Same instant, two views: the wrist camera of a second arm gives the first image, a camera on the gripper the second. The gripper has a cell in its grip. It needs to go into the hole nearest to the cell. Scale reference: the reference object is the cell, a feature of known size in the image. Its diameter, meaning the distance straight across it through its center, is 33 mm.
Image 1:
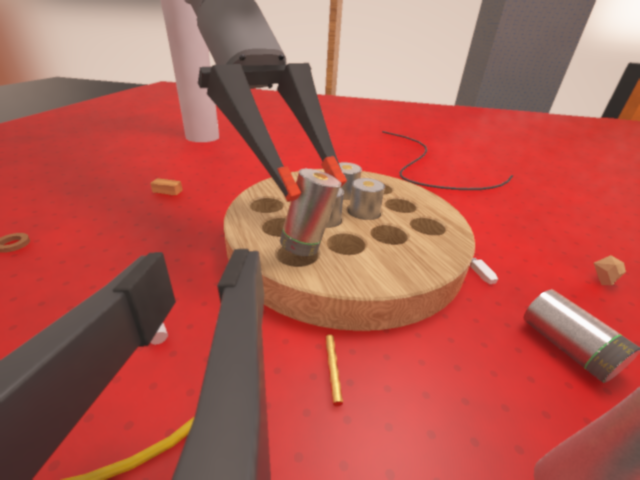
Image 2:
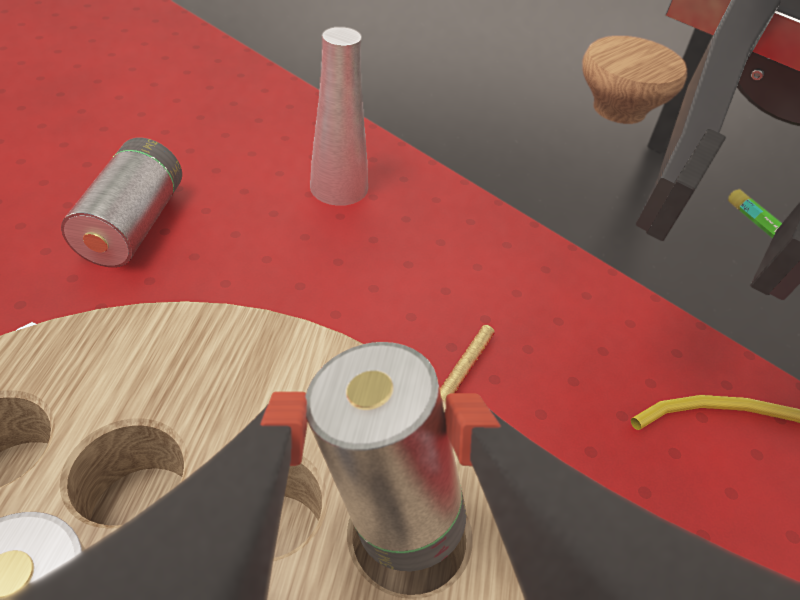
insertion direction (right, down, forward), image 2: [-0.08, 0.68, 0.73]
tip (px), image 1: [298, 245]
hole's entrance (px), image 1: [297, 252]
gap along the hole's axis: 8 mm
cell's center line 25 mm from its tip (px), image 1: [307, 219]

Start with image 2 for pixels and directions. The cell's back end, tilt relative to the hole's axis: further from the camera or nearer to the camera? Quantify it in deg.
1° further
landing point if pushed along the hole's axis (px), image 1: [298, 253]
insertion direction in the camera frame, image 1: [-0.05, 0.83, 0.56]
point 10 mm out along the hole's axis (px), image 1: [298, 242]

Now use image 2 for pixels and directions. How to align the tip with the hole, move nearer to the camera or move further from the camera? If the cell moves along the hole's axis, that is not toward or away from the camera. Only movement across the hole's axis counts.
nearer

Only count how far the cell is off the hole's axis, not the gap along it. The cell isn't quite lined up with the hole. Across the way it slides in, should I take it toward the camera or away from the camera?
toward
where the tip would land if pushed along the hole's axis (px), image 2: [409, 530]
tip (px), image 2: [411, 518]
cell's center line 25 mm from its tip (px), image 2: [397, 473]
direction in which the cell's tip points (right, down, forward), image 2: [0.18, 0.72, 0.67]
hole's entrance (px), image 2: [410, 534]

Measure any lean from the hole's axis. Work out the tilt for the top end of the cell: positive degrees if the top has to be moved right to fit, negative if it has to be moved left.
+15°

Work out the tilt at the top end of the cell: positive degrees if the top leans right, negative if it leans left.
-15°
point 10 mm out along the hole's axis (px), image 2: [413, 519]
